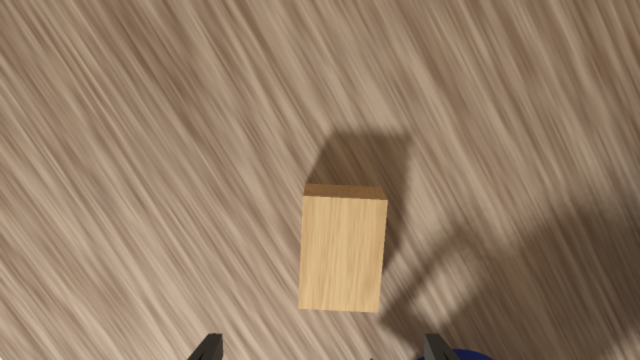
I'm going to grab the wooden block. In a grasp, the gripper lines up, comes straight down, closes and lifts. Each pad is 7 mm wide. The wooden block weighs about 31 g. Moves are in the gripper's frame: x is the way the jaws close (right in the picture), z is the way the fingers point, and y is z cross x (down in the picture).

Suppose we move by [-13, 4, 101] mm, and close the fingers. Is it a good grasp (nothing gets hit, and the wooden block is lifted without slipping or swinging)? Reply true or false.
false

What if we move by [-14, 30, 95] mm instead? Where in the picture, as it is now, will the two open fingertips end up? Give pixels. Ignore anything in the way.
[236, 291] and [350, 291]

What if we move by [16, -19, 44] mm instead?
[291, 228] and [446, 228]

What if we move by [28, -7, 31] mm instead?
[324, 274] and [489, 274]
